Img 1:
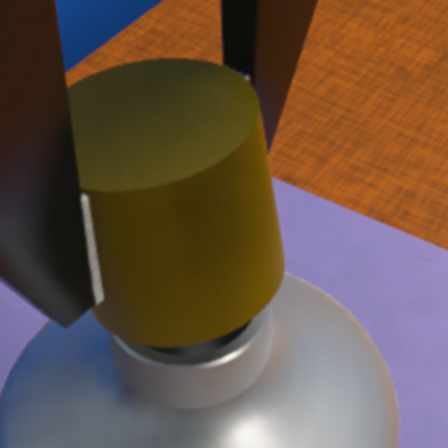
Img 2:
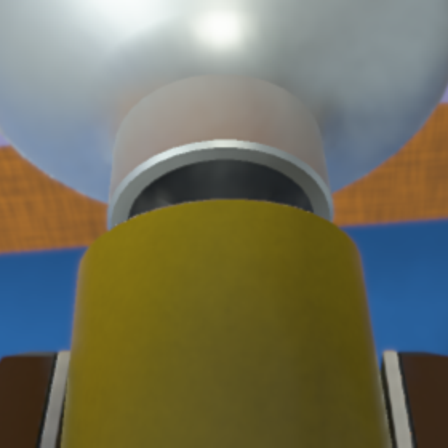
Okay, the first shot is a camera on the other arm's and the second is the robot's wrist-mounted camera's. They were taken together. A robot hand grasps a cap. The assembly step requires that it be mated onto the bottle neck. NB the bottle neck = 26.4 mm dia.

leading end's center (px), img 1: (187, 273)
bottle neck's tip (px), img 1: (189, 300)
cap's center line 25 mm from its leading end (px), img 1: (151, 142)
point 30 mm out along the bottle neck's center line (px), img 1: (175, 162)
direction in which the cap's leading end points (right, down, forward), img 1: [0.06, 0.72, 0.69]
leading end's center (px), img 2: (220, 273)
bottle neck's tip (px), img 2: (221, 225)
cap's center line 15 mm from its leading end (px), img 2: (225, 420)
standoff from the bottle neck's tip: 6.4 mm
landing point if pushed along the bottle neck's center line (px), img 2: (219, 225)
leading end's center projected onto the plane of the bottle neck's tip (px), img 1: (189, 299)
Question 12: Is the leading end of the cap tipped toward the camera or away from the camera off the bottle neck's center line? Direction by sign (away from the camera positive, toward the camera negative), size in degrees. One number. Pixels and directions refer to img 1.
-6.7
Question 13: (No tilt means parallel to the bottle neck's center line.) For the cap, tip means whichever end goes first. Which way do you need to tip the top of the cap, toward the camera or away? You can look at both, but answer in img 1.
toward
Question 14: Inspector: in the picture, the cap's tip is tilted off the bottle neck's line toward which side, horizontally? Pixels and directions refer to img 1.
Right
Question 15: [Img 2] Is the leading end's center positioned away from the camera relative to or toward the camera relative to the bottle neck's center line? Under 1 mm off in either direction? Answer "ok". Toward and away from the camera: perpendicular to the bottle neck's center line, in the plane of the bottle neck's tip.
ok
